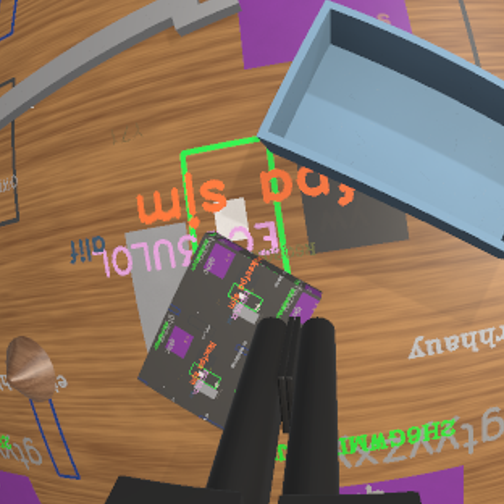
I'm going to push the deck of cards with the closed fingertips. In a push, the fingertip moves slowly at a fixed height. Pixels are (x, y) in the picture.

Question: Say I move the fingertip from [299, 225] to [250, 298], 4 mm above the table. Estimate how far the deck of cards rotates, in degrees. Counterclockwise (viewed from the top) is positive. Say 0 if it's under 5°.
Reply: 0
